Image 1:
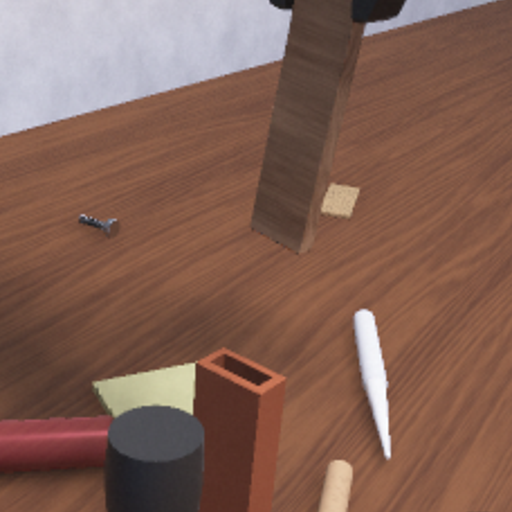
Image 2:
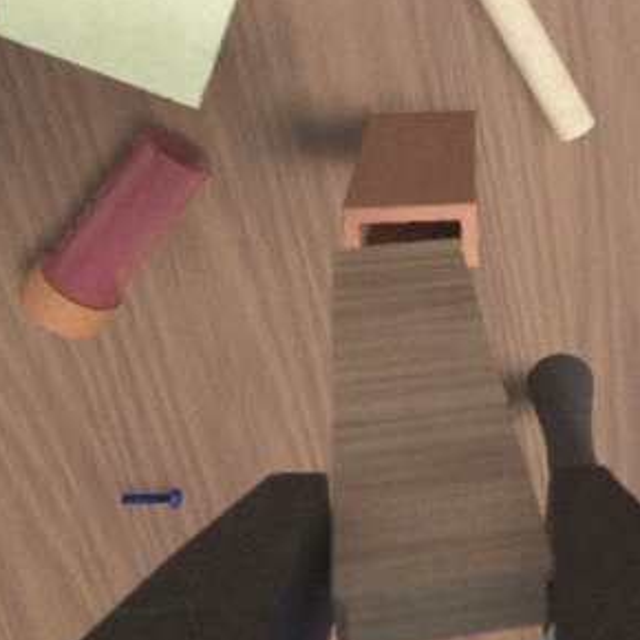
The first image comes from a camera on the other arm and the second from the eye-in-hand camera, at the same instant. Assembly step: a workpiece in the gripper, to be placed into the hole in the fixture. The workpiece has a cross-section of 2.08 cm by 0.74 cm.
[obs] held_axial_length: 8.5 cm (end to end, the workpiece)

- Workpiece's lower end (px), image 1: [280, 240]
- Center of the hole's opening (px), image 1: [241, 369]
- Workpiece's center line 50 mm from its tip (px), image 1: [312, 92]
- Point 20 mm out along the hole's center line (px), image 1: [245, 316]
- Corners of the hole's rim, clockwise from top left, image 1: [209, 361], [224, 353], [273, 377], [258, 386]
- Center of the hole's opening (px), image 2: [411, 238]
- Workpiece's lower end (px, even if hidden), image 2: [397, 261]
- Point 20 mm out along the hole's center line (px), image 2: [405, 278]
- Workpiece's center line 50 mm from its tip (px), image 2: [420, 418]
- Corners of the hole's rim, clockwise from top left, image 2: [357, 223], [461, 219], [463, 253], [360, 258]
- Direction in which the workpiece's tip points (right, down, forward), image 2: [-0.20, -0.33, 0.92]
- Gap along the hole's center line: 43.4 mm
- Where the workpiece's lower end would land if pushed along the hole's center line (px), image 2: [411, 177]
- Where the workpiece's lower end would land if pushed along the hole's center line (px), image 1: [268, 355]
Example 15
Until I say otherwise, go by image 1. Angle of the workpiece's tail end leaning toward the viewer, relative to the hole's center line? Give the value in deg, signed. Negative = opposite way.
+4
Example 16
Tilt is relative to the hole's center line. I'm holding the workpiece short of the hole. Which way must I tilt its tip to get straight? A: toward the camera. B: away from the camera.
A
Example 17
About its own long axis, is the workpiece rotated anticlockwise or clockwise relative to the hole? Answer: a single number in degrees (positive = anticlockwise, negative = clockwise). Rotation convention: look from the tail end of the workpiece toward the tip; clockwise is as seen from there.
0
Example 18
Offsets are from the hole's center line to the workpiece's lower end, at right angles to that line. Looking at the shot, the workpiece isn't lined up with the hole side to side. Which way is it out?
Right
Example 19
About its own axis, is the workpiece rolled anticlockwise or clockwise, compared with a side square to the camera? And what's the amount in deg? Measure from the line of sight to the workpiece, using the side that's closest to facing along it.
Clockwise, 32°
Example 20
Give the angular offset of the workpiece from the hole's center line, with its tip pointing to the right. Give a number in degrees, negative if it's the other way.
-6
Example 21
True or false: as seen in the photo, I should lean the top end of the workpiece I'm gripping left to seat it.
True
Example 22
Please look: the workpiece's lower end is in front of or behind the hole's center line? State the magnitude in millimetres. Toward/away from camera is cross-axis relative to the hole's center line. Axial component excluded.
Behind, 10.3 mm
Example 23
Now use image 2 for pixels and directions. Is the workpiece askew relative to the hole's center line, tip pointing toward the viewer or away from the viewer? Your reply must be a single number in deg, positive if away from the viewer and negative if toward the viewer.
+1
